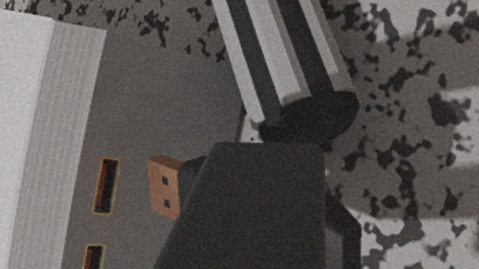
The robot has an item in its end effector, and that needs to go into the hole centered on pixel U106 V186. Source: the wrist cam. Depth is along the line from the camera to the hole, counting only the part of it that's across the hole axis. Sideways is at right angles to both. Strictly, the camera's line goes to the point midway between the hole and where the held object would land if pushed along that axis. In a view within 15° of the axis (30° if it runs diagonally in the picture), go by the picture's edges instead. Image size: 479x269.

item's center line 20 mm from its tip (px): [223, 209]
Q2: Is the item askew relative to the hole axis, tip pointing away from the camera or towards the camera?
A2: away
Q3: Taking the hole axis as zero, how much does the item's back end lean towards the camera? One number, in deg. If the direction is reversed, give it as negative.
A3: 2
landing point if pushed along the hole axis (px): [132, 172]
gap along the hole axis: 8.0 mm
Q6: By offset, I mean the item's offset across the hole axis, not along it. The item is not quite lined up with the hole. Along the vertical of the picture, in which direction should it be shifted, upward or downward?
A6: Downward
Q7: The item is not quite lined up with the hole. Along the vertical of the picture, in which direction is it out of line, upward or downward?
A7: Upward
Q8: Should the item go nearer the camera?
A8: Yes
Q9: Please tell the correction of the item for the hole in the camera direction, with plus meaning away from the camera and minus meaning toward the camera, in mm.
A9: -5.7 mm
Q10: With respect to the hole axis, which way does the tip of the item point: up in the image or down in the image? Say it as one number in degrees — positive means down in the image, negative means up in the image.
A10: -2
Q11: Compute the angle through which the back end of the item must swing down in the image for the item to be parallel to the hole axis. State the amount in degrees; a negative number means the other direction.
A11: -2
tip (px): [156, 181]
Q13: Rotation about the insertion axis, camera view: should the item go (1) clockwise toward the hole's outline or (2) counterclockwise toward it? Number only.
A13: 1
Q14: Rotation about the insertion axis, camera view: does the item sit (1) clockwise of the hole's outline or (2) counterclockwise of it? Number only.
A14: 2
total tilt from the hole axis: 3 degrees
